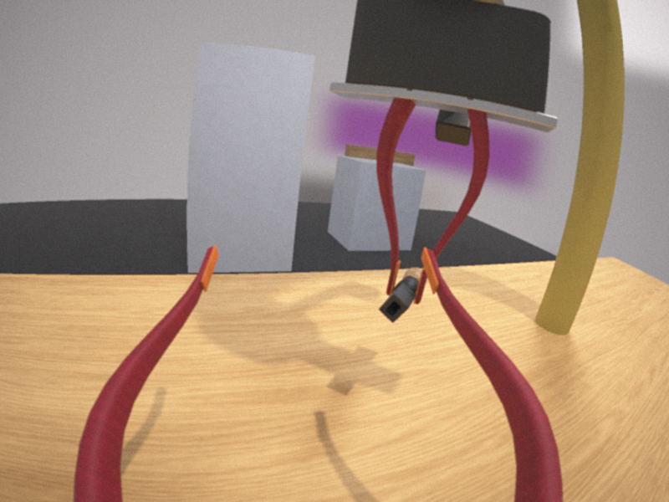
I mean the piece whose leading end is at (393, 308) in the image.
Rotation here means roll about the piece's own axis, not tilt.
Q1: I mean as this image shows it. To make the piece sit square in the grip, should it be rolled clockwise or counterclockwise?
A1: counterclockwise
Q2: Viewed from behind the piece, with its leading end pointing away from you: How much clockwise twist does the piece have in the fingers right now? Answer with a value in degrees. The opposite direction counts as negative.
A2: -28.9
